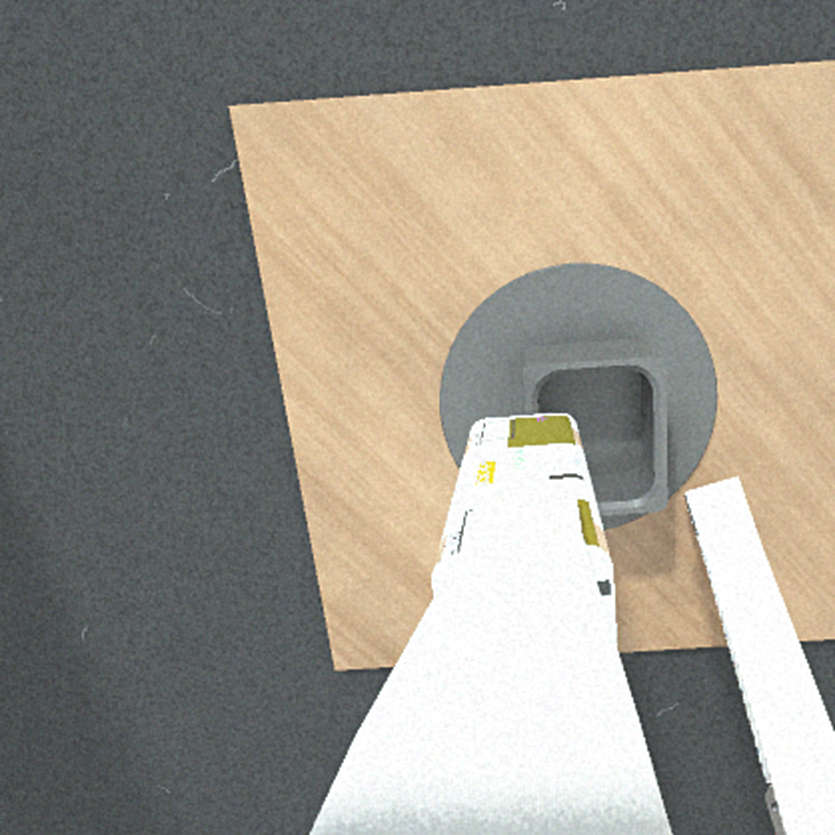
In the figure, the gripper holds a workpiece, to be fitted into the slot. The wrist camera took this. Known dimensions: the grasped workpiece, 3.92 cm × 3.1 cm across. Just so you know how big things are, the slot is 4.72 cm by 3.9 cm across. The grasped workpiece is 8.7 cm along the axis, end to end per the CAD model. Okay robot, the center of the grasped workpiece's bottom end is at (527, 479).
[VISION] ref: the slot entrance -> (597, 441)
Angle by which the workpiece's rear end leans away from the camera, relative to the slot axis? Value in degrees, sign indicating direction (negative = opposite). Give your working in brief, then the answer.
Tip at (527, 479)
10 mm back along its center line: (528, 492)
If it were straight, that would be at (527, 492)
The difference has a component of 0.3 px towards the camera
At about 3.3 px/mm, that's 0.3 / 3.3 = 0.1 mm
Its rear end leans asin(0.1 / 10) = 1° that way, so its tip points away from the camera
Answer: -1

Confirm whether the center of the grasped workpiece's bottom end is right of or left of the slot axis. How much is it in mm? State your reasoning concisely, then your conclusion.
Tip at (527, 479), slot at (597, 441)
Gap along the axis ≈ 32.8 mm
Pushed straight in, it lands at (528, 445)
Its miss has a component of 69.2 px left
Scale that way ≈ 2.94 px/mm
Offset = 69.2 / 2.94 = 23.5 mm
Answer: left, 23.5 mm
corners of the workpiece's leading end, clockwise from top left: (468, 420), (576, 411), (584, 536), (482, 544)
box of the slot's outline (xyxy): [535, 368, 656, 508]
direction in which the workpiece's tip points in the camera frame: [-0.02, -0.30, 0.95]
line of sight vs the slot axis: 19°
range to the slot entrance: 23.8 cm
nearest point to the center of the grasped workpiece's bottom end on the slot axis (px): (607, 474)
